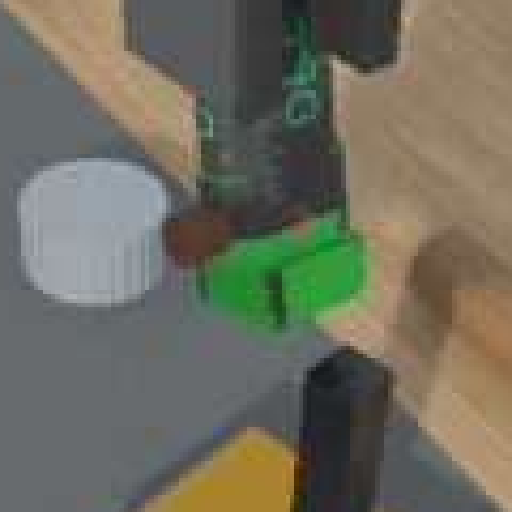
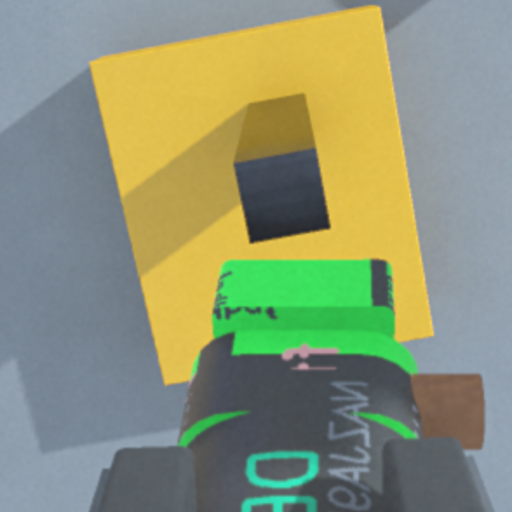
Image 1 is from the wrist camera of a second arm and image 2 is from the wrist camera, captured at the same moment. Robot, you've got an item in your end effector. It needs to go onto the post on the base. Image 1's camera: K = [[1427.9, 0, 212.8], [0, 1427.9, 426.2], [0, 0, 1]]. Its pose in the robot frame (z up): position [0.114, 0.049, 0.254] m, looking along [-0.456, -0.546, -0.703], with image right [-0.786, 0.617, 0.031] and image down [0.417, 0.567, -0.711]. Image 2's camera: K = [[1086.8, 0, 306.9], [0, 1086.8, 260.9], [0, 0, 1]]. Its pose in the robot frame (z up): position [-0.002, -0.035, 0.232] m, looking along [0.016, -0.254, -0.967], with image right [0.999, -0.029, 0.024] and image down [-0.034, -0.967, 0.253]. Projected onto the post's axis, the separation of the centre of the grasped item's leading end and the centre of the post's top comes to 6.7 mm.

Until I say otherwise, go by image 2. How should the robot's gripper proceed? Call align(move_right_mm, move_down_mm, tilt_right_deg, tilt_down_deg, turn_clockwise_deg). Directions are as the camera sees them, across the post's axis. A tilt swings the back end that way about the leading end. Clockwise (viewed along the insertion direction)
align(-2.7, -13.5, 3, -18, -9)
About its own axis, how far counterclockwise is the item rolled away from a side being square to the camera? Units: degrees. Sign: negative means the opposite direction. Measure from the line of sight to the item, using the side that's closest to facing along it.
+4
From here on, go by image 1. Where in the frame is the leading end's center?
(282, 295)
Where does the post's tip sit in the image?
(350, 372)
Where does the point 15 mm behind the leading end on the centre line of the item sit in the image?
(274, 201)
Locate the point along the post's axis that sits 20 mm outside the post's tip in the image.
(364, 266)
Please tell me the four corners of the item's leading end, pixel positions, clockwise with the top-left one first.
(197, 299), (290, 262), (369, 292), (274, 333)
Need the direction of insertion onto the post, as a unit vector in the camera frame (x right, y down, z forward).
[-0.03, 0.71, 0.70]
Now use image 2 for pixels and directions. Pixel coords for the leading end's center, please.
(307, 328)
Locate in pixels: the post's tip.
(282, 196)
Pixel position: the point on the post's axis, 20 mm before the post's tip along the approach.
(282, 237)
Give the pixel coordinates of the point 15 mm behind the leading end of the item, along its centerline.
(302, 416)
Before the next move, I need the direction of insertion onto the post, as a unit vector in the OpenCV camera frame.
[-0.02, -0.25, 0.97]
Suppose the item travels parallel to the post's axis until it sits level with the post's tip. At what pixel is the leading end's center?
(306, 310)
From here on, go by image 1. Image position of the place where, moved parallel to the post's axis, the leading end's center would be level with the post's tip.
(279, 329)
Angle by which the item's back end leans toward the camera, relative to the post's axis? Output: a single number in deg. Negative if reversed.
-15
